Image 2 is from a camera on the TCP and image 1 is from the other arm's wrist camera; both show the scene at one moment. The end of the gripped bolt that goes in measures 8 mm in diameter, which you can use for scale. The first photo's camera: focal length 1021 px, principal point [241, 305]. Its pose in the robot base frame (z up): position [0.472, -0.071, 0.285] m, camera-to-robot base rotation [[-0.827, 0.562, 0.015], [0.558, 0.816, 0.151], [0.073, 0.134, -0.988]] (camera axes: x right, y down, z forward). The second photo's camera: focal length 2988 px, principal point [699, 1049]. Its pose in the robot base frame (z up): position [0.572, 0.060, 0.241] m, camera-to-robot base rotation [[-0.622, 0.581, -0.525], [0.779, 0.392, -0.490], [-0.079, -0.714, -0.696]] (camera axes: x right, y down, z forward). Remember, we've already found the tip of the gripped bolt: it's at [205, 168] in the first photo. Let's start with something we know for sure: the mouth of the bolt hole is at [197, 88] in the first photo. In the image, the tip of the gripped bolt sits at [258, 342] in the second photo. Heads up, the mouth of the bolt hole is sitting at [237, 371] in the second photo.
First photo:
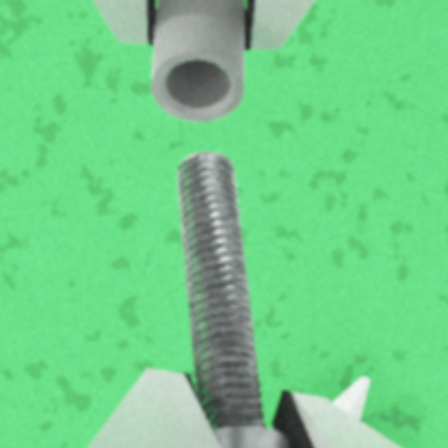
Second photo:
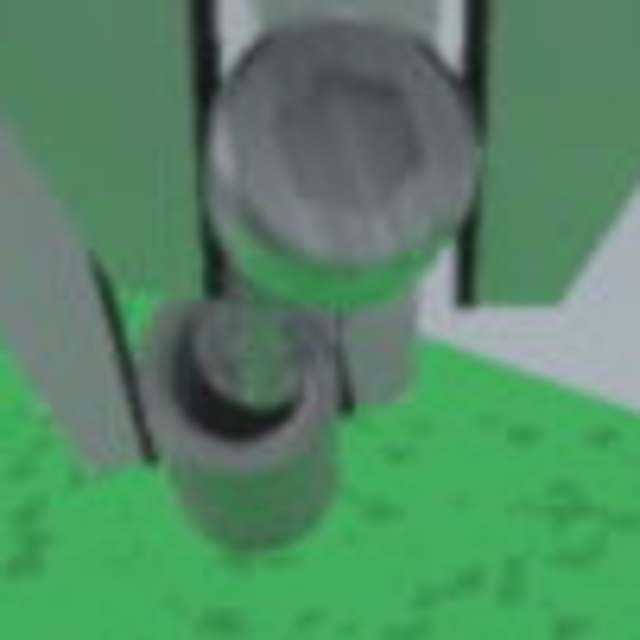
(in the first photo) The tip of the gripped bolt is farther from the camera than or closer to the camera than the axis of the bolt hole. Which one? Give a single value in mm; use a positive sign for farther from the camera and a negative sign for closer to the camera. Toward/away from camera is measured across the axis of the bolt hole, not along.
1
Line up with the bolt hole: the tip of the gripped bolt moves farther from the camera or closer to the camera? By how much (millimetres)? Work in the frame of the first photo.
Closer, 1 mm
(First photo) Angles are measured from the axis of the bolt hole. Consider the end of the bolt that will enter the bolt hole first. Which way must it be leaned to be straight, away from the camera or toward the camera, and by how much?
Away from the camera, 3°
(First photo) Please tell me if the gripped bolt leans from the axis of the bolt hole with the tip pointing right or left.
Left
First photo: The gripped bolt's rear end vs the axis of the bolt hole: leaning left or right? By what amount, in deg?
Right, 6°
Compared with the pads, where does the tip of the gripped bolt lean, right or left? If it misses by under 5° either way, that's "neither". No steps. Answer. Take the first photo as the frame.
Left
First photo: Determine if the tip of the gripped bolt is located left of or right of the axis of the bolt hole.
Right
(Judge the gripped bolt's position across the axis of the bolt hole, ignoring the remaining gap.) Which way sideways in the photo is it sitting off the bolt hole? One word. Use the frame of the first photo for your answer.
right
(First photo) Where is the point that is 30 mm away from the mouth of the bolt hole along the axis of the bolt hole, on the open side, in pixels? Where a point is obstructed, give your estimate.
[192, 258]
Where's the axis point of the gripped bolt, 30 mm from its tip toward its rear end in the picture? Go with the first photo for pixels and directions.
[225, 365]
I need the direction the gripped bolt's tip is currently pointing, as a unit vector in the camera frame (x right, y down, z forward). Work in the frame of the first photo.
[-0.10, -0.85, 0.52]
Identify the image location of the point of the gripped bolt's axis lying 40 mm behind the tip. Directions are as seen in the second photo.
[330, 183]
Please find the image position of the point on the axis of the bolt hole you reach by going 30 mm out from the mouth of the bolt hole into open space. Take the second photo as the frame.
[219, 257]
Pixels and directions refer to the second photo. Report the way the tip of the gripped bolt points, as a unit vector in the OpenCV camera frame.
[-0.23, -0.04, 0.97]
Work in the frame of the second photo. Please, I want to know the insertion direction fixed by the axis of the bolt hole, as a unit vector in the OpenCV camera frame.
[-0.12, -0.01, 0.99]
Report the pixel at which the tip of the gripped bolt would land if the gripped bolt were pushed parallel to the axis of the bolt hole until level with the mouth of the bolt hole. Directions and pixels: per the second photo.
[263, 388]
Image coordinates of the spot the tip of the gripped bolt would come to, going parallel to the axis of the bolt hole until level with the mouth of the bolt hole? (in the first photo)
[207, 96]
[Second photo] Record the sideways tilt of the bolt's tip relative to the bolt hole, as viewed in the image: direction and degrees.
Left, 6°
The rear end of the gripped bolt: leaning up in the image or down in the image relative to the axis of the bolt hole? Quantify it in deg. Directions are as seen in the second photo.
Down, 1°
